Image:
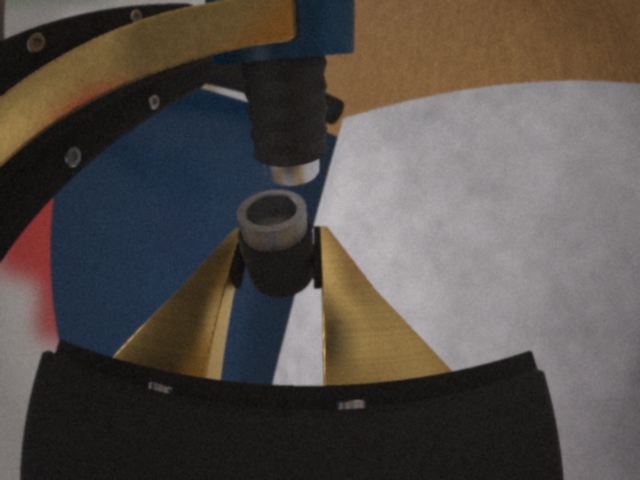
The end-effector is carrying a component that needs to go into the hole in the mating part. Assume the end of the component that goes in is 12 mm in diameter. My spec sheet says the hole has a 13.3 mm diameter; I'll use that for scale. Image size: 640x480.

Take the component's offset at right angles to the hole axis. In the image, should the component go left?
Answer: Yes
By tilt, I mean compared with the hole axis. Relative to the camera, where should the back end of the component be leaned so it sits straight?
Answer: Away from the camera
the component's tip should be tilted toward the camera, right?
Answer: yes
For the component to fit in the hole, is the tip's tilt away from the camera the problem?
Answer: Yes
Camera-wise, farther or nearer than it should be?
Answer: Nearer
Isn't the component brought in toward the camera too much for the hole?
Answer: Yes
